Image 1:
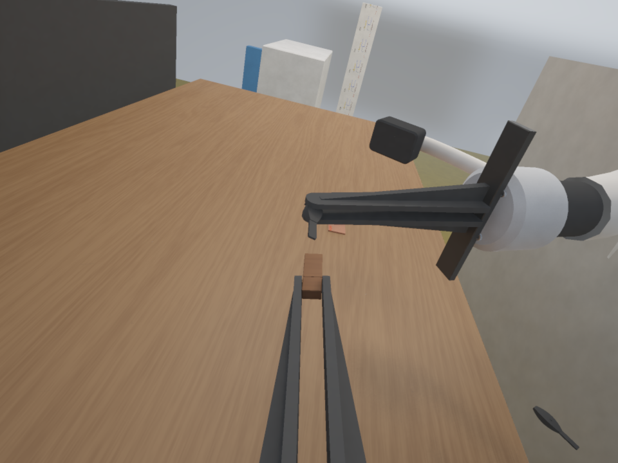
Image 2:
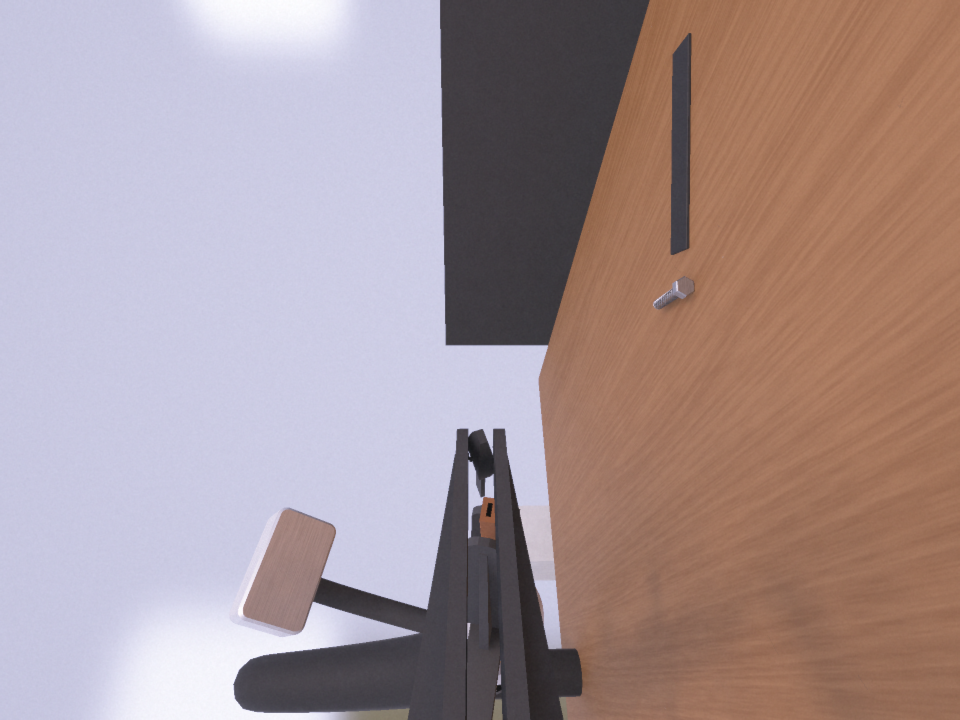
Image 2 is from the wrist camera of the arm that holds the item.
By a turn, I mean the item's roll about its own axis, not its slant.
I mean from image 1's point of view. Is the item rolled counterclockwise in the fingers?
No
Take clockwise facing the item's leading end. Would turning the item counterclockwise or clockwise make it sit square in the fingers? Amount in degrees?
18 deg counterclockwise
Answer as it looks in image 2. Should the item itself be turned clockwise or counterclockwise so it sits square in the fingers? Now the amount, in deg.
18 deg clockwise
